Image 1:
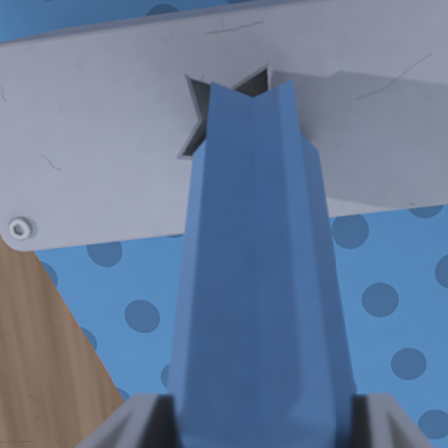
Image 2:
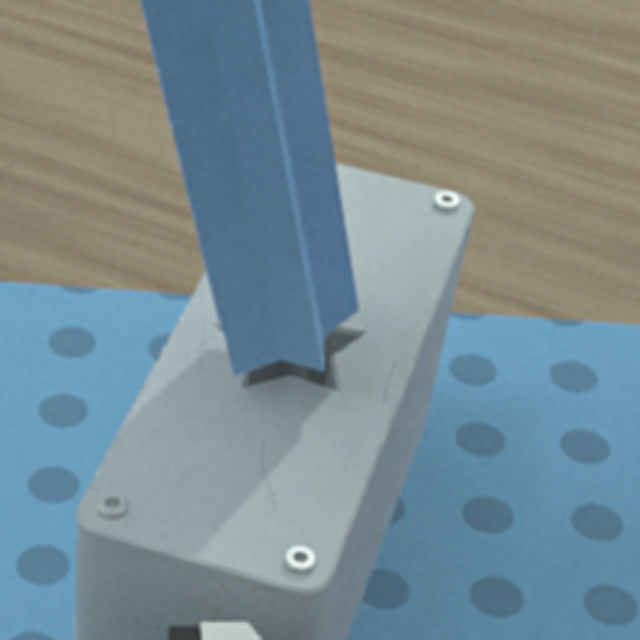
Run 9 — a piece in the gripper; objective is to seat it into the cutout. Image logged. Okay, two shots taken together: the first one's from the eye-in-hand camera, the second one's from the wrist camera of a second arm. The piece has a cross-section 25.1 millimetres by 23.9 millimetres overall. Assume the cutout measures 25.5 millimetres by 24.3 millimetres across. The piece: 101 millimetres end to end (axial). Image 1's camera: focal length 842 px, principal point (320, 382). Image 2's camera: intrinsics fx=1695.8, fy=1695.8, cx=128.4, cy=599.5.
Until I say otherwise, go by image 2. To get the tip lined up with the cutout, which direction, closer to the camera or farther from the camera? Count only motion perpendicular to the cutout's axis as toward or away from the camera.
farther

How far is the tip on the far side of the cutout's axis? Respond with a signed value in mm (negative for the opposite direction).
-4.3

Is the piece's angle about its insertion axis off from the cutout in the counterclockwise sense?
No.

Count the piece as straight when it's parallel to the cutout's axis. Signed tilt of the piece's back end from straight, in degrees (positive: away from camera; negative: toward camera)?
-3.0°

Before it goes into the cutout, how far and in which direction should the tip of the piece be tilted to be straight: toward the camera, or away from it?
3.0° toward the camera

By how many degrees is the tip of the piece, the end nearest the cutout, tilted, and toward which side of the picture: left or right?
14.6° to the right

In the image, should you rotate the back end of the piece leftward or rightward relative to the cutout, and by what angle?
Rightward, 14.6°
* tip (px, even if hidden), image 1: (254, 131)
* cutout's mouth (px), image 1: (237, 128)
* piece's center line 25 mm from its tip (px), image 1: (256, 188)
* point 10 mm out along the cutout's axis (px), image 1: (229, 137)
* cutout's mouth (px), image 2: (290, 344)
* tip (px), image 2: (286, 335)
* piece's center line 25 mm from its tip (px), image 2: (262, 221)
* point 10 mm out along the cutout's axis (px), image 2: (296, 300)
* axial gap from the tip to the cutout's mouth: 5.5 mm
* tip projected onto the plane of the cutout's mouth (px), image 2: (283, 360)
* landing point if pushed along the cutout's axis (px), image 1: (258, 126)

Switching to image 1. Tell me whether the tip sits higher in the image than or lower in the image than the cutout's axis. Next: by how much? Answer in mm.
0.5 mm higher

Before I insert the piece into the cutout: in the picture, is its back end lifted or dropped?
Dropped
